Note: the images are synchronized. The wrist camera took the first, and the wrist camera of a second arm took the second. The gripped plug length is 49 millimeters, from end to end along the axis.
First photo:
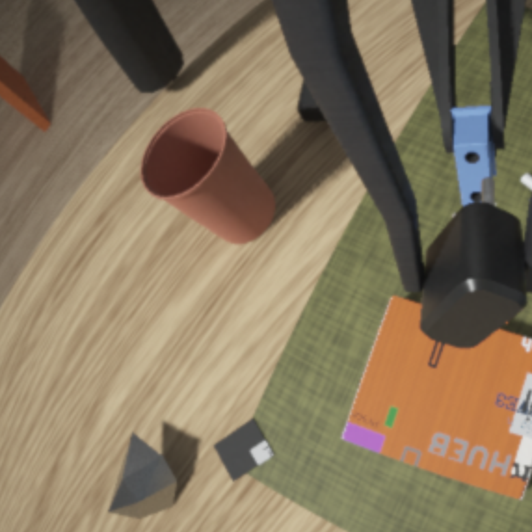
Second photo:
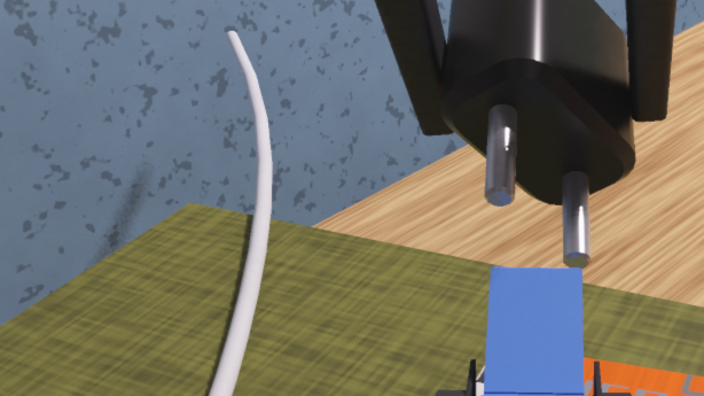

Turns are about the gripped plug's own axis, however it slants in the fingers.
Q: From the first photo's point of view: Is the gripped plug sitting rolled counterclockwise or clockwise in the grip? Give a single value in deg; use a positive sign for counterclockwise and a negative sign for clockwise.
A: -31
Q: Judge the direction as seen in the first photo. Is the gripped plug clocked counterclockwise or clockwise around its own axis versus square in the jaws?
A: Clockwise
